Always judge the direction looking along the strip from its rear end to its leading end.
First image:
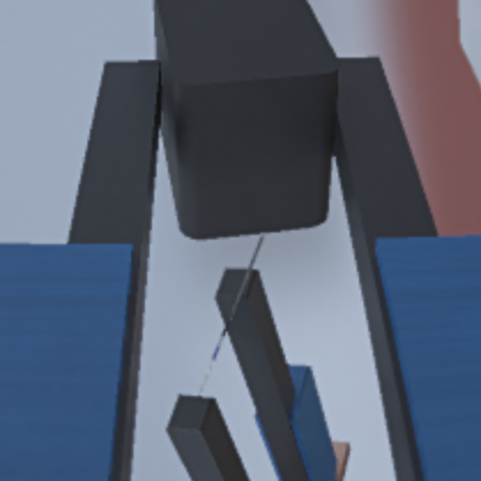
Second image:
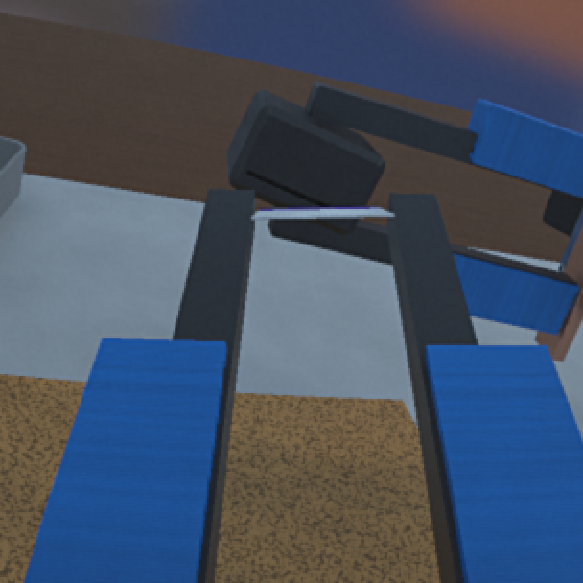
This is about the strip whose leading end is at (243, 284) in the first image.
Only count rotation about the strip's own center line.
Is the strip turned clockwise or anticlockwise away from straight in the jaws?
anticlockwise
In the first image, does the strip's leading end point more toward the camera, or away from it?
toward
